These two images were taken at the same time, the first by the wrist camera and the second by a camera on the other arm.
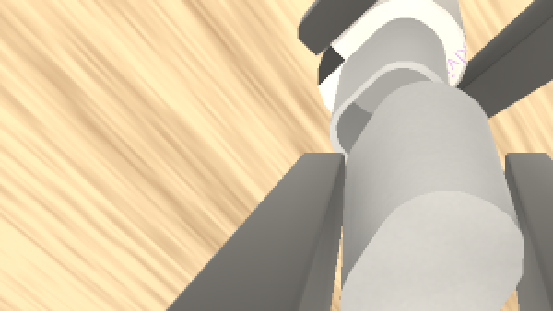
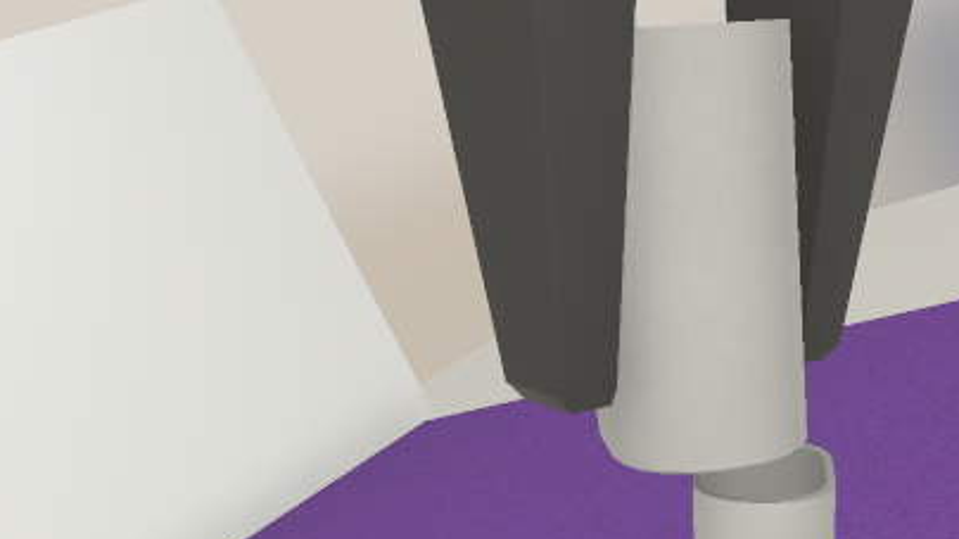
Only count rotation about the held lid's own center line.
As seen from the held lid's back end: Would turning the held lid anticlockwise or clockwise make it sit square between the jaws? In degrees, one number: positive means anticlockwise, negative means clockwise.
31
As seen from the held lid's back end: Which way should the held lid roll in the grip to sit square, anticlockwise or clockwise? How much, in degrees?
31 degrees anticlockwise
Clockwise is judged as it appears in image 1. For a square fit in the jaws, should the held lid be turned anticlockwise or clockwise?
Anticlockwise
